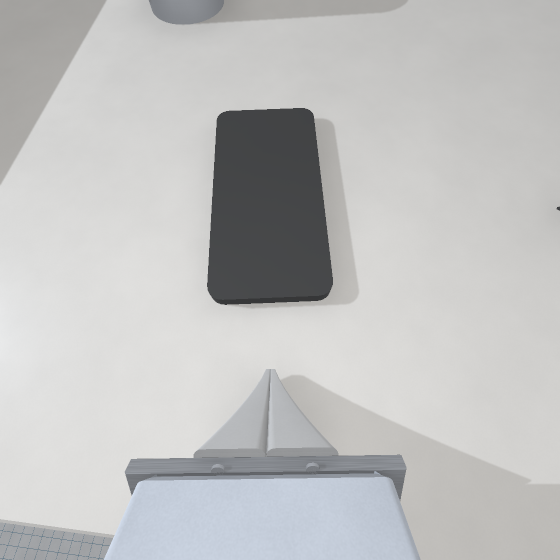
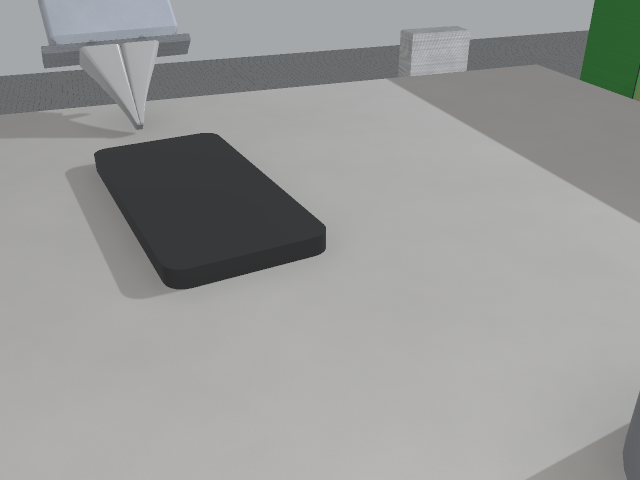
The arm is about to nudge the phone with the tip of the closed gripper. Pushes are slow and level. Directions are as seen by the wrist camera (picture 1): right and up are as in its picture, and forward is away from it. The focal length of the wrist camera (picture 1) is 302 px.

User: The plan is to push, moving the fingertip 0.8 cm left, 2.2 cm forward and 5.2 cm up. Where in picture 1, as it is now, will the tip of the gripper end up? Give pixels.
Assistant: (259, 282)

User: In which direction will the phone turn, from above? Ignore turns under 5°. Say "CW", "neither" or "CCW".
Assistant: neither

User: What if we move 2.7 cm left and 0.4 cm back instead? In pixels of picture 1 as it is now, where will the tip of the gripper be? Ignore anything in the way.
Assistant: (221, 376)
